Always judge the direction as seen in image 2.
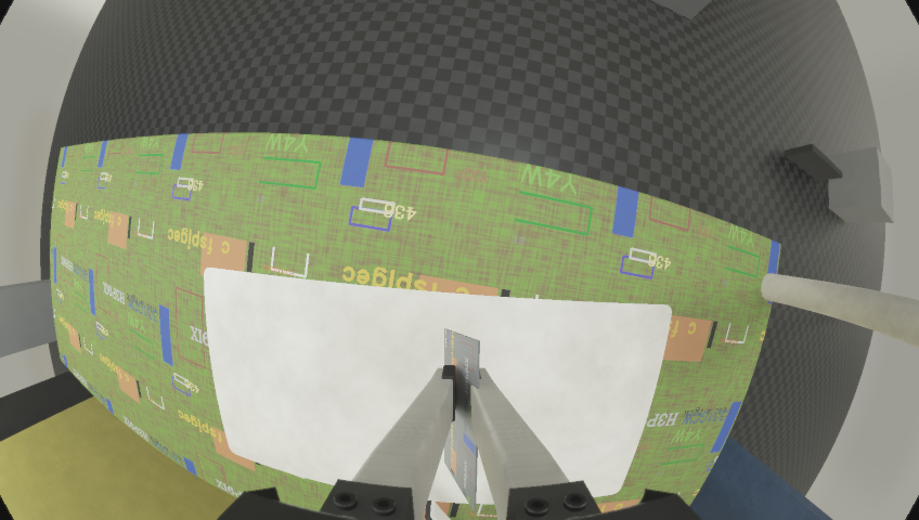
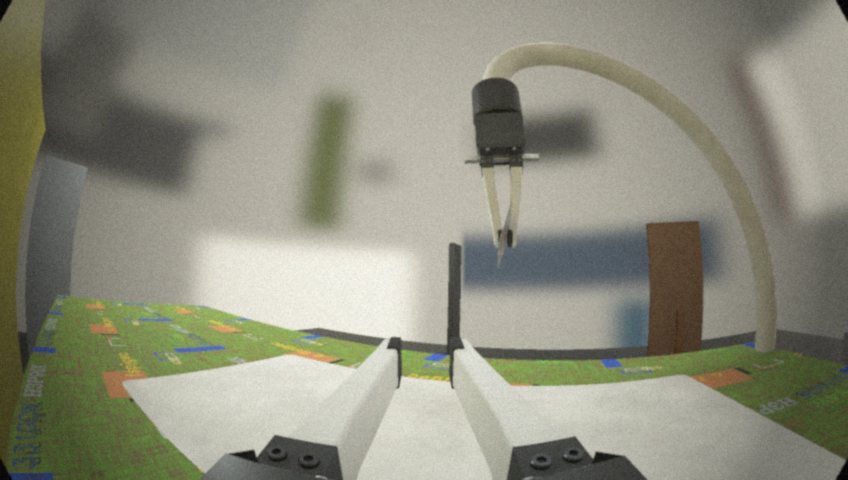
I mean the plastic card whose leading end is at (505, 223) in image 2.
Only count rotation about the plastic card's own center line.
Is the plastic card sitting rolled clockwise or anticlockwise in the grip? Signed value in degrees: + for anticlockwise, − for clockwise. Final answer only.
-18
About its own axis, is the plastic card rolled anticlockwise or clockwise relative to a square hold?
clockwise
